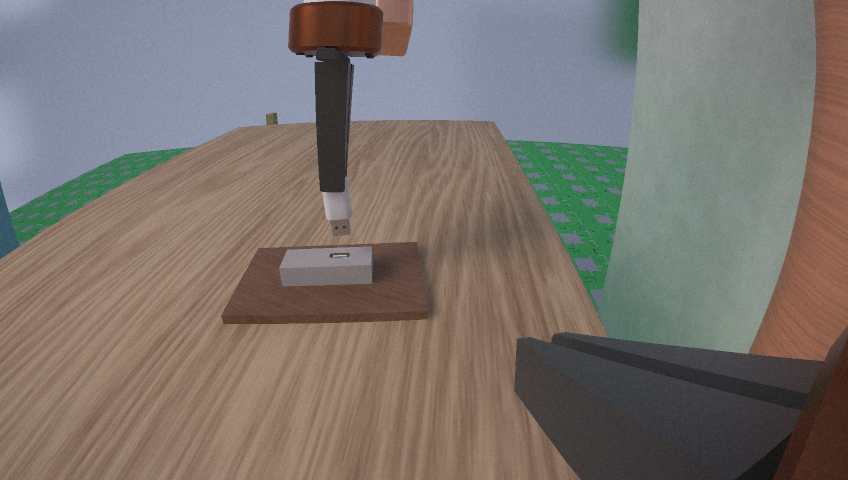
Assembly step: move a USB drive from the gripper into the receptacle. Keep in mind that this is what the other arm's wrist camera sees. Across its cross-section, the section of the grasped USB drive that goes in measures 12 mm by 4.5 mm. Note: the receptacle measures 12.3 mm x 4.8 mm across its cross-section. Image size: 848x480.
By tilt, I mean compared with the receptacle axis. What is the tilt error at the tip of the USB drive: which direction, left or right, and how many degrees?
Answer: Right, 3°

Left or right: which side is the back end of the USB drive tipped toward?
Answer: Left

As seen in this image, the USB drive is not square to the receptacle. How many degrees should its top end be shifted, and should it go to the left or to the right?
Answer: 3 degrees, to the right

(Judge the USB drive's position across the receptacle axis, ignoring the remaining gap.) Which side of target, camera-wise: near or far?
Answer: Near.

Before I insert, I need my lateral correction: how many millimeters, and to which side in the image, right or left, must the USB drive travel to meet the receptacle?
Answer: 3 mm, left
